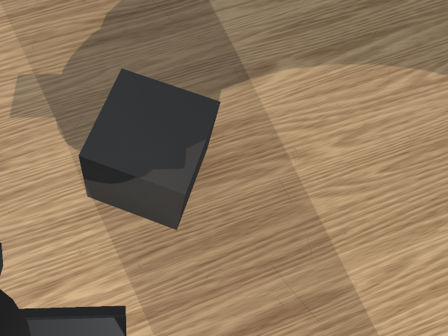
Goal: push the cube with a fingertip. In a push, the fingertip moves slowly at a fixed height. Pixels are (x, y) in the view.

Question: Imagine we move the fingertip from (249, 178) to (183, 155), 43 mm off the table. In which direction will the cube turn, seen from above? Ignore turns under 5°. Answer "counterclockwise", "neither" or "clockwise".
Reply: neither

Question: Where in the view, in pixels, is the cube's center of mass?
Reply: (150, 151)

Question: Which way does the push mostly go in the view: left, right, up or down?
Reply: left
